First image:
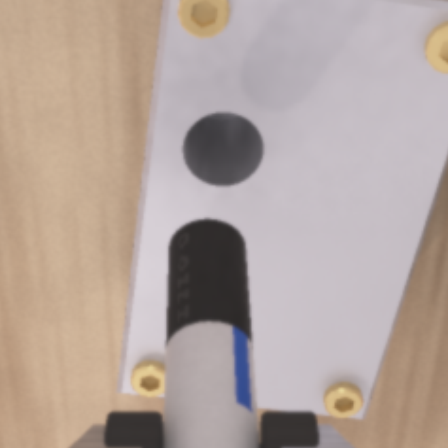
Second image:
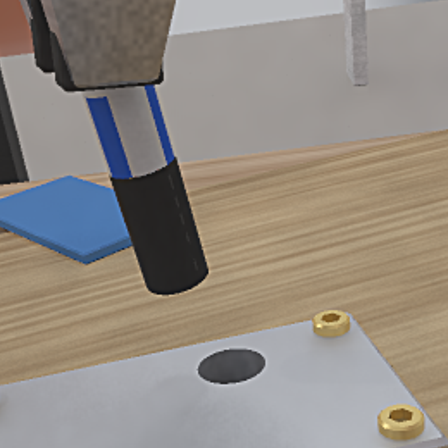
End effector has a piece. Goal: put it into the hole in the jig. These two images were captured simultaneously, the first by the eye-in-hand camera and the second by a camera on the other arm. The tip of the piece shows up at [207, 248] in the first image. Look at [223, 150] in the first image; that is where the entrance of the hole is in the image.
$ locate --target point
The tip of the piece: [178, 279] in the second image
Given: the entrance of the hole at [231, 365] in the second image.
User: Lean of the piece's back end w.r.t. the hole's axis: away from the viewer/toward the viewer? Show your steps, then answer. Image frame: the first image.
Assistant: If it were straight, the piece would be seen about 32° from end-on
It's seen about 39° from end-on
Its back end leans 39 - 32 = 7° away from the viewer, so its leading end points toward the viewer
So: Away

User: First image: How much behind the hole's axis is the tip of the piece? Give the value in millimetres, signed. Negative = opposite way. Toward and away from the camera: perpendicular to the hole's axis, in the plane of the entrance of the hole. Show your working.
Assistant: The first image: leading end at [207, 248], hole at [223, 150]
The second image: leading end at [178, 279], hole at [231, 365]
Let g be the gap along the axis, d the offset away from the first image's camera, and s the offset to the right in the first image
s ≈ -2.5 mm
In the first image it looks 12.9 mm out along the axis: 0.43 g + 0.9 d + 0.02 s = 12.9
In the second image it looks 15.1 mm out along the axis: 0.87 g - 0.15 d - 0.48 s = 15.1
Solving: g = 17.1 mm, d = 6.2 mm
So: 6.2
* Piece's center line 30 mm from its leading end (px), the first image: [210, 416]
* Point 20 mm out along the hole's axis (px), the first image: [225, 218]
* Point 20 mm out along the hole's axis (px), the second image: [216, 259]
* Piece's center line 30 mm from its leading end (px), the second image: [121, 98]
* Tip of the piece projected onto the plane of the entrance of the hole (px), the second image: [193, 369]
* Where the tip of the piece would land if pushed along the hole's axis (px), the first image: [206, 188]

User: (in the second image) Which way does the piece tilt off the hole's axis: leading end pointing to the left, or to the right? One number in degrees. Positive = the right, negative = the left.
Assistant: 7

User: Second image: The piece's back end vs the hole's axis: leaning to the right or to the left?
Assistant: Left
